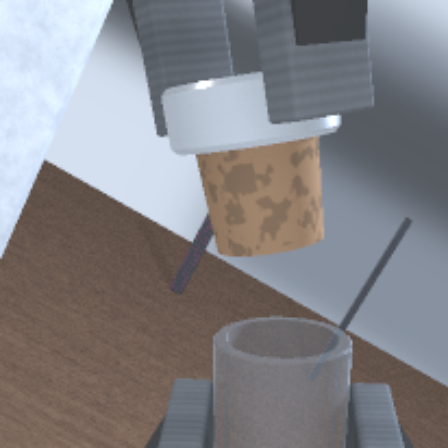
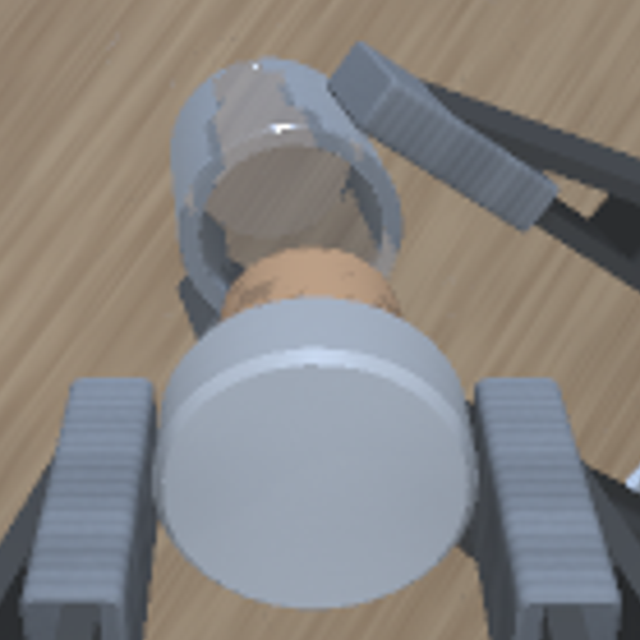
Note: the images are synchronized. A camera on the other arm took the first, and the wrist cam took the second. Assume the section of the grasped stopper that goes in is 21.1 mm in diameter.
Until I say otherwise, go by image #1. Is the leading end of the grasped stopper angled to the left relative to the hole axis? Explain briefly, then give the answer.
Leading end at [270, 243]
20 mm back along its center line: [254, 129]
If it were straight, that would be at [273, 128]
The difference has a component of 18.9 px to the left
At about 5.81 px/mm, that's 18.9 / 5.81 = 3.3 mm
Its tail end leans asin(3.3 / 20) = 9° that way, so its leading end points to the right
So: No
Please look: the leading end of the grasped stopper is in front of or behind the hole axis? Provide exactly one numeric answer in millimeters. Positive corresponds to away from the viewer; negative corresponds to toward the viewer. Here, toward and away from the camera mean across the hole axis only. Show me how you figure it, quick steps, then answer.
Image #1: leading end at [270, 243], hole at [282, 337]
Image #2: leading end at [310, 326], hole at [291, 234]
Let g be the gap along the axis, d the offset away from image #1's camera, and s the offset to the right in image #1
s ≈ -2.7 mm
In image #1 it looks 17.0 mm out along the axis: 0.94 g + 0.34 d = 17.0
In image #2 it looks 10.0 mm out along the axis: 0.37 g - 0.73 d - 0.57 s = 10.0
Solving: g = 18.8 mm, d = -2.0 mm
So: -2.0
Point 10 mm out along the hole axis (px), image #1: [284, 287]
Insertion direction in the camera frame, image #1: [-0.02, 0.95, 0.32]
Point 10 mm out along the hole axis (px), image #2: [301, 265]
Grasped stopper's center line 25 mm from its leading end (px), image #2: [314, 469]
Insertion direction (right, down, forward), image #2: [-0.10, -0.37, 0.93]
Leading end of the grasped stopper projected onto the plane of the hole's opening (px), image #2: [291, 260]
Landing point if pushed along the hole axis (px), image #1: [268, 340]
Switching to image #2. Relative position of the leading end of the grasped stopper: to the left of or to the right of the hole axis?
Left
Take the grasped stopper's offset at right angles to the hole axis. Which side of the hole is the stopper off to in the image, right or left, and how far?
Left, 0.9 mm
